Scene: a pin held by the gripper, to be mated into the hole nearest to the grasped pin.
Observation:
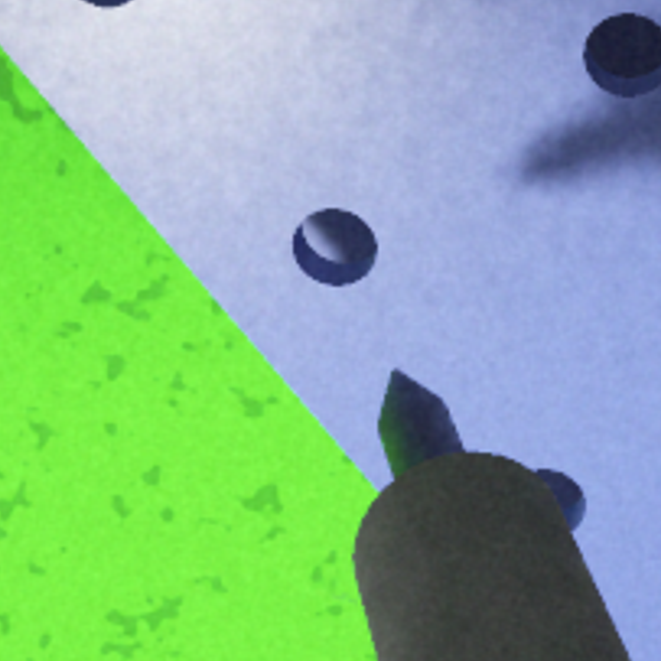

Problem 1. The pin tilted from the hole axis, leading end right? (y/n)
no
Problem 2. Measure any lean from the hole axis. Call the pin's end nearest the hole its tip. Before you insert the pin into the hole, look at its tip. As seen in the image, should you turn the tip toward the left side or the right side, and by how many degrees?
The right side, 16 degrees
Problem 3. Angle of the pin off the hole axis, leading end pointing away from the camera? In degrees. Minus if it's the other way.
7
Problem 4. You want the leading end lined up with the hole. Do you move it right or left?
left
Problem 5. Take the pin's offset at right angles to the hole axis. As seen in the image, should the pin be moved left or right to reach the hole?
Left
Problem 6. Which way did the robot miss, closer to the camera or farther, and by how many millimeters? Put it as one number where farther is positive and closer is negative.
-3.5 mm
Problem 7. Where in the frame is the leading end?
(395, 373)
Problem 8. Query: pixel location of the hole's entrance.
(334, 247)
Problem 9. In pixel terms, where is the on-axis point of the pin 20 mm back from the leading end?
(444, 504)
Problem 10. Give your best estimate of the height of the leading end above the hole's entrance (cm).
2.41
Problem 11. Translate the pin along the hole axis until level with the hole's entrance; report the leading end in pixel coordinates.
(432, 241)
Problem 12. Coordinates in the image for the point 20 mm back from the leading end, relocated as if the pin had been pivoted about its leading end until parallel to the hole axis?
(356, 514)
